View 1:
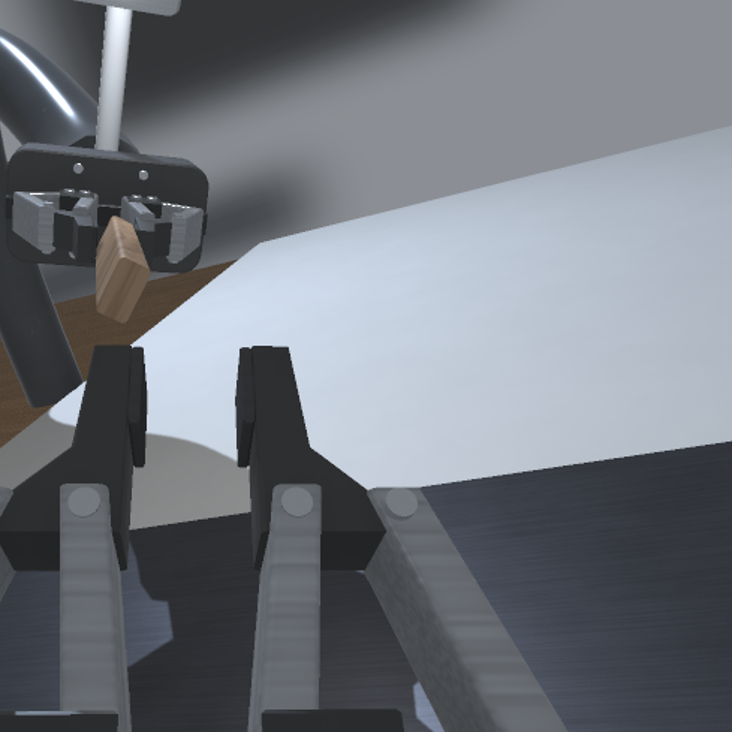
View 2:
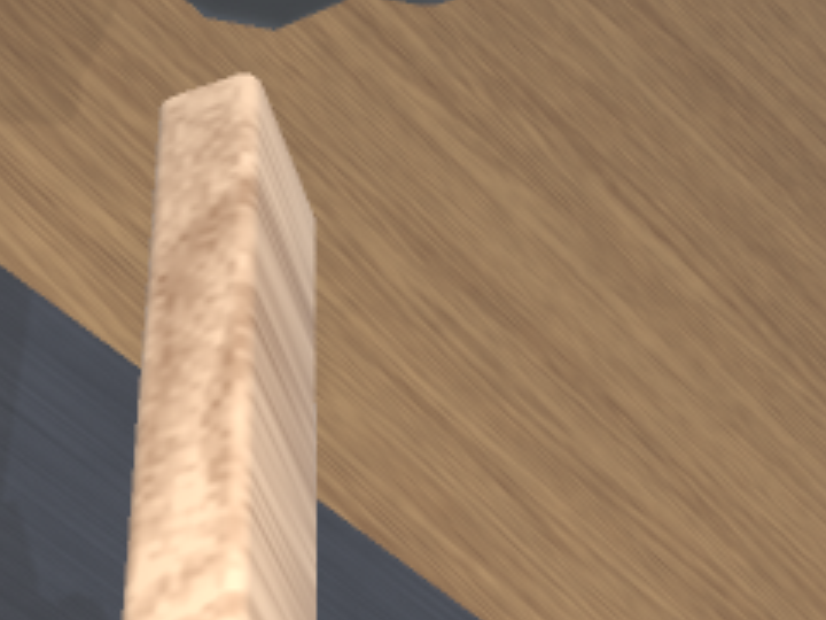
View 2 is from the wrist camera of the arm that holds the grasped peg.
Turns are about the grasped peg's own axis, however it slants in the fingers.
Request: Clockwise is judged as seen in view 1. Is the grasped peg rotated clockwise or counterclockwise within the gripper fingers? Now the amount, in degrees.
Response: clockwise, 22 degrees

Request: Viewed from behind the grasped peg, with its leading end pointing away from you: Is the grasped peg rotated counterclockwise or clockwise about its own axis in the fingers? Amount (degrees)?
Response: counterclockwise, 22 degrees
